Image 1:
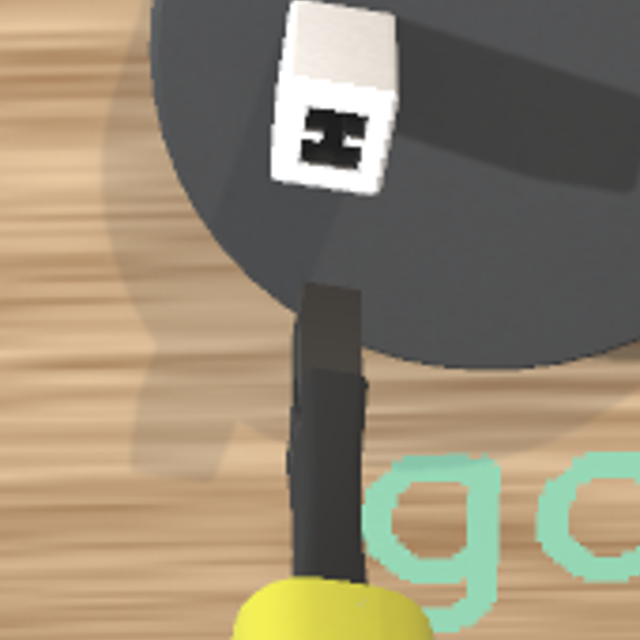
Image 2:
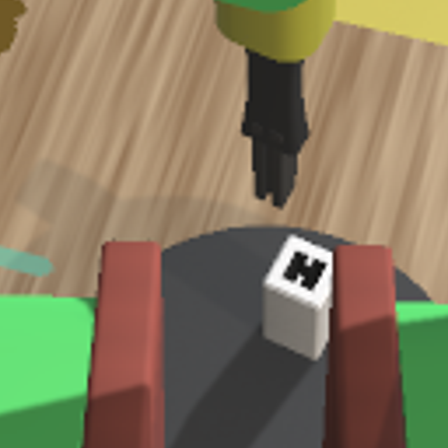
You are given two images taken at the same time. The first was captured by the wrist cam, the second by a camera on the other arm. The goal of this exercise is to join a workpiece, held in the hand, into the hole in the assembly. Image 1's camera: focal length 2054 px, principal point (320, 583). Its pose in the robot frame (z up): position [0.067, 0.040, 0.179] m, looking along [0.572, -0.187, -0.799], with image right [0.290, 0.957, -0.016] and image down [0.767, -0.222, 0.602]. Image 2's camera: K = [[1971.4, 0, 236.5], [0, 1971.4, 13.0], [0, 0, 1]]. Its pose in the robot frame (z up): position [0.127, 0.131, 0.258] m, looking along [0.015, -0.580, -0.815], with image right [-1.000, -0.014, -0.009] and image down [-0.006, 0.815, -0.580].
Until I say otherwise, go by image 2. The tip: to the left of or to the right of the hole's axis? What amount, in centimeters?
0.36 cm left

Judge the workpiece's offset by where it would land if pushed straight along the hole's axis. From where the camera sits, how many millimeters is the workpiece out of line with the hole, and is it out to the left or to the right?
3.6 mm, to the left

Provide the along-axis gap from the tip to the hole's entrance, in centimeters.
1.58

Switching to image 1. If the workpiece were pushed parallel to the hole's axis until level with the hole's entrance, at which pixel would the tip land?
(329, 192)

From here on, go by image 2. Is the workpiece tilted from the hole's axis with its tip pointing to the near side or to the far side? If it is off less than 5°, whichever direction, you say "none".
none

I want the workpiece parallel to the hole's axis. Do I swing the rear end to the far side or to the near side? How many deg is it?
1° to the far side

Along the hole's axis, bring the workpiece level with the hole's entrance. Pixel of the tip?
(273, 260)

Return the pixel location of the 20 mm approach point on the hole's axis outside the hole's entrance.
(308, 182)

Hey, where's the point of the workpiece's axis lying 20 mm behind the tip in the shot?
(275, 94)

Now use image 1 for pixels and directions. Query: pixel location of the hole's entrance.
(333, 139)

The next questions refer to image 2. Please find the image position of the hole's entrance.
(304, 270)

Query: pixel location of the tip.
(274, 191)

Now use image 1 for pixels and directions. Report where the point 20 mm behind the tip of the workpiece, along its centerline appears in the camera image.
(326, 499)

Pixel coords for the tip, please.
(326, 309)

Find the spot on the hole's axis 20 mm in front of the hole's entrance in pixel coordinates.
(329, 288)

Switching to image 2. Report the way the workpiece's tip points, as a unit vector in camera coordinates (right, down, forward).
[0.01, 0.57, 0.82]

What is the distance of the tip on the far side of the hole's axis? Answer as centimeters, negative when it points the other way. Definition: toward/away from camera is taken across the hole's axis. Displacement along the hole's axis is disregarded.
0.12
